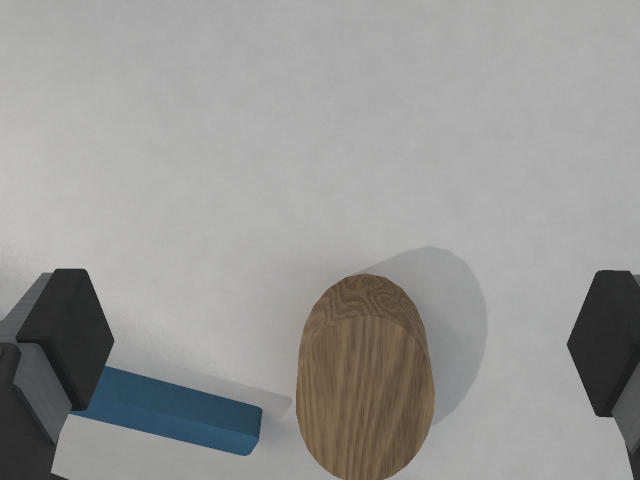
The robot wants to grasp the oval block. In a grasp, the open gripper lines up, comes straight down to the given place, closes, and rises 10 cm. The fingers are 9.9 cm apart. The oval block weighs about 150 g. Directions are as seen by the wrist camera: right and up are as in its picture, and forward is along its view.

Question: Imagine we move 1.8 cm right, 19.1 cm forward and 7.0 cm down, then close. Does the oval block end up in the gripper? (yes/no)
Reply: yes

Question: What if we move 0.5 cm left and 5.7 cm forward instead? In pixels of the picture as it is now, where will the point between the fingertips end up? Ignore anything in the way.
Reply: (316, 285)

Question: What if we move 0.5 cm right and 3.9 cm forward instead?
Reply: (350, 290)

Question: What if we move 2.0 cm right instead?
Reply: (432, 307)

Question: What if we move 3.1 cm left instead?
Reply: (188, 308)

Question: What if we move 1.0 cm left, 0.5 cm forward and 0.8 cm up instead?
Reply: (292, 266)

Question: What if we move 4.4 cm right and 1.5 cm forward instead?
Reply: (520, 299)
